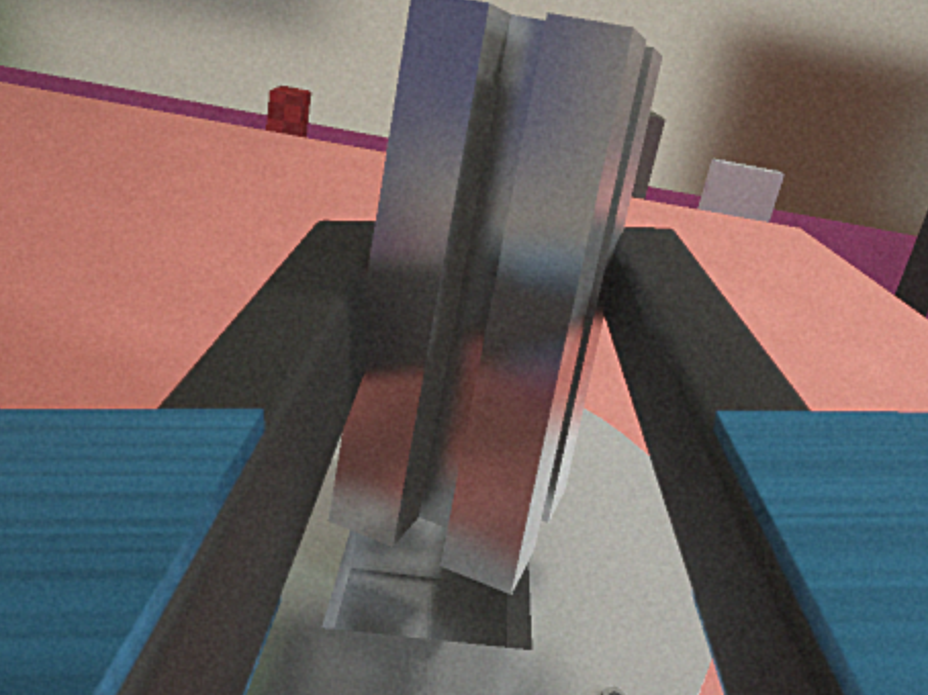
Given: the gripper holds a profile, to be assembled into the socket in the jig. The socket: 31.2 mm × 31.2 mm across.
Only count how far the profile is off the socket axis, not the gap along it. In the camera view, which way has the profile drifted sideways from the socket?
To the right
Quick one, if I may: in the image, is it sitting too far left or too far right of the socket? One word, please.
right
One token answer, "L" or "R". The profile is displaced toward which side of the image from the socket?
R
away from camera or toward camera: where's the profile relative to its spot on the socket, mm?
away from camera, 1.7 mm
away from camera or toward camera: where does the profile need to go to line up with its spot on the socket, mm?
toward camera, 1.7 mm
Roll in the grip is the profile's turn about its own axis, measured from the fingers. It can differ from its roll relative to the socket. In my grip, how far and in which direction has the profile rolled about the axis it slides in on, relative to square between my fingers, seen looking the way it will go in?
20.3° clockwise
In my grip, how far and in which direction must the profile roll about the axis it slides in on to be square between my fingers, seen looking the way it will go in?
20.3° counterclockwise
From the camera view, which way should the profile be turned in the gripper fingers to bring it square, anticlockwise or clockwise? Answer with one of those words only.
anticlockwise
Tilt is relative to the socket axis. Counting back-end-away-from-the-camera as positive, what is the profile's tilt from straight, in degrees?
6.5 degrees
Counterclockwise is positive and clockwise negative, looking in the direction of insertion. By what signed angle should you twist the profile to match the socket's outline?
+21.4°
